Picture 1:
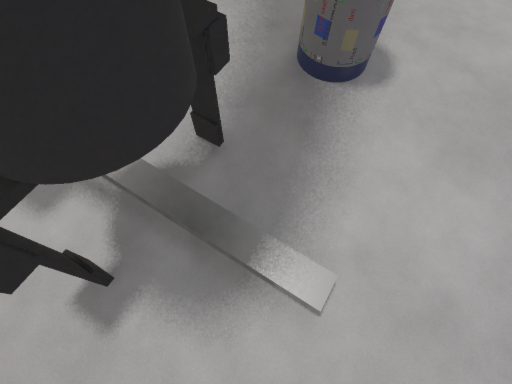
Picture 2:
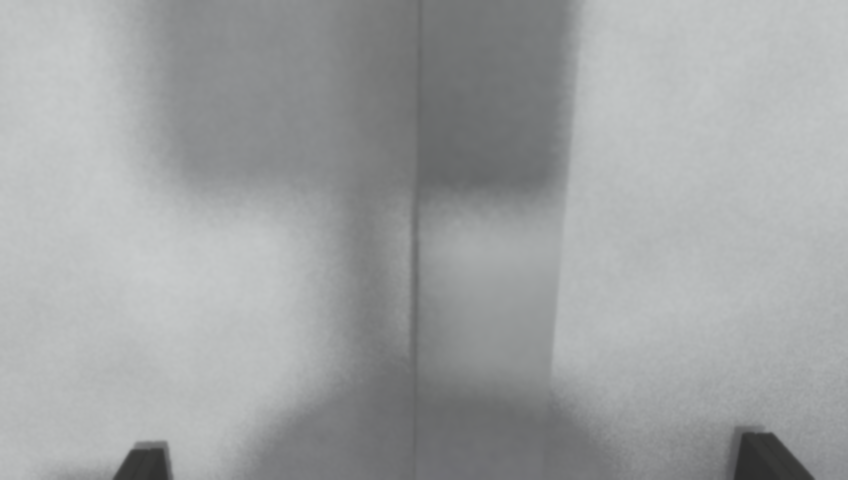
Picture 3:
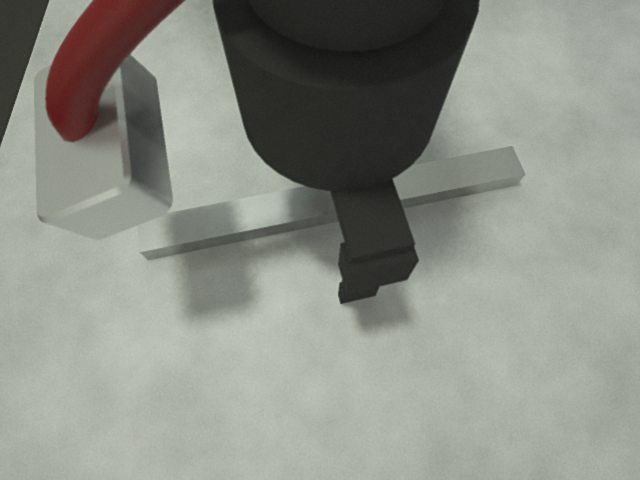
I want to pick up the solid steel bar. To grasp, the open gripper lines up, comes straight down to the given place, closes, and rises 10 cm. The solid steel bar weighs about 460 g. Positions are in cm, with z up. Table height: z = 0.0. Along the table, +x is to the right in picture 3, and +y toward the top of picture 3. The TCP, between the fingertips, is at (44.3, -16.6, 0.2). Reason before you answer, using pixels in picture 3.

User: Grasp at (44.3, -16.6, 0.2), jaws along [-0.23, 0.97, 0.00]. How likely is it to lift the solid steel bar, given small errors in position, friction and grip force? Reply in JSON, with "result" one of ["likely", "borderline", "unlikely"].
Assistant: Open fingertips: (312, 138) and (355, 290)
Their height above the table: 0.2 cm
Way in: clear.
The fingers overlap it by 1.1 cm from their tips.
Width at the pads: 2.0 cm
Once gripped, the pads press on it head-on.
Weight: about 460 g
Center of mass: (335, 201), 0.2 cm horizontally from the middle of where it's gripped
The pads can hold that.
Answer: {"result": "likely"}
